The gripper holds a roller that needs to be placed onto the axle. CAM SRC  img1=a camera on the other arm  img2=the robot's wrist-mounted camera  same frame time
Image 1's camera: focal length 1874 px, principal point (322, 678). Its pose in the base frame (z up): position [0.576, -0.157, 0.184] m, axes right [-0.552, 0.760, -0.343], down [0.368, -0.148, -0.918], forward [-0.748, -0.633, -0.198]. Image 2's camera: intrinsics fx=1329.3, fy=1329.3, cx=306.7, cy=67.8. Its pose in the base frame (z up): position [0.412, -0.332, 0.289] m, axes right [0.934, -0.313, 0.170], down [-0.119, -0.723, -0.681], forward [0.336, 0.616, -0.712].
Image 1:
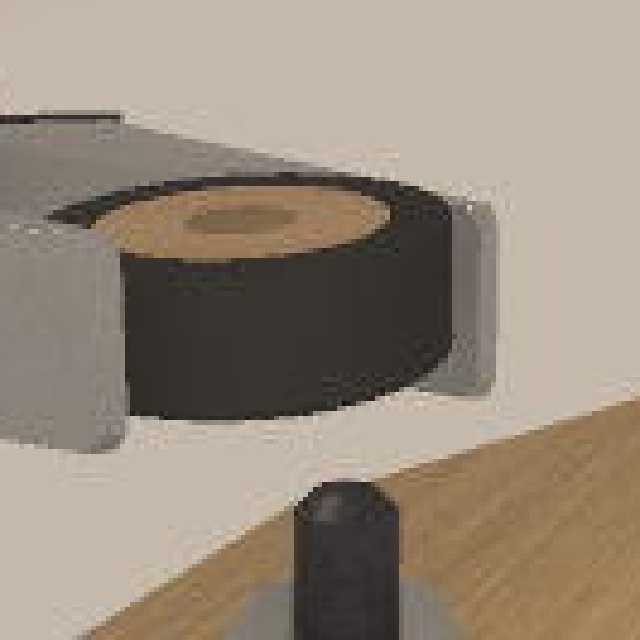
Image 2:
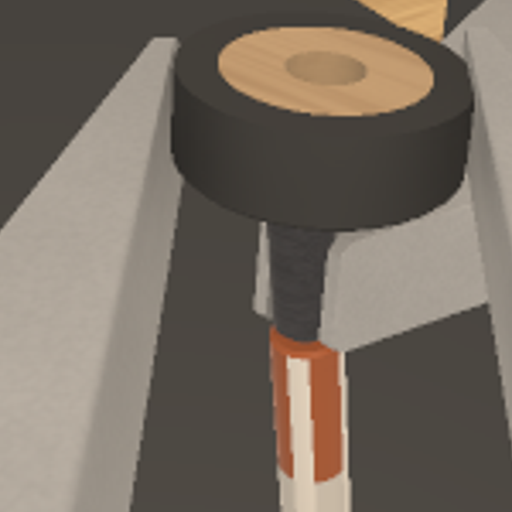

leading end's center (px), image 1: (250, 356)
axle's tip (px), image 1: (346, 487)
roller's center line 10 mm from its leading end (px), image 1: (241, 230)
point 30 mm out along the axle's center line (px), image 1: (344, 80)
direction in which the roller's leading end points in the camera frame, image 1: [0.05, 0.89, 0.46]
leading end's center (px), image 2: (317, 158)
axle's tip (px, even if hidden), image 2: (298, 181)
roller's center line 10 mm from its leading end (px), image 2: (325, 74)
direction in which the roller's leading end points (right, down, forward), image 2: [-0.08, 0.91, 0.40]
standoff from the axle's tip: 9.2 mm
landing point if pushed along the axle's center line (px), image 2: (320, 228)
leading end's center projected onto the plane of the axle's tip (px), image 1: (252, 471)
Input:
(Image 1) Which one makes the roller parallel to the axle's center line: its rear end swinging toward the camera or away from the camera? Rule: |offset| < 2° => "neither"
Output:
away
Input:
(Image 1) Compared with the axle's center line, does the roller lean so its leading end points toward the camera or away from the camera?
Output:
away
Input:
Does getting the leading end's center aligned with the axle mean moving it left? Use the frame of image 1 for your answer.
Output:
no
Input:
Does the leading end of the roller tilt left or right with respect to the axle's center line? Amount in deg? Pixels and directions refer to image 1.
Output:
right, 2.4°
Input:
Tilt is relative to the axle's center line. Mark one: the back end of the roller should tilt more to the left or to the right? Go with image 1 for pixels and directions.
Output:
right
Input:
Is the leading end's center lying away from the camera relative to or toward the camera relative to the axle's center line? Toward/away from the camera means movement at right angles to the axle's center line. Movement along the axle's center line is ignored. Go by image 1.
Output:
away
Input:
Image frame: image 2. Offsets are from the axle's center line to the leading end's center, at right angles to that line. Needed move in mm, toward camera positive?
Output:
-9.4 mm
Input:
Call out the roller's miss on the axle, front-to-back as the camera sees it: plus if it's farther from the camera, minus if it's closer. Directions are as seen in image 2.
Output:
-9.4 mm
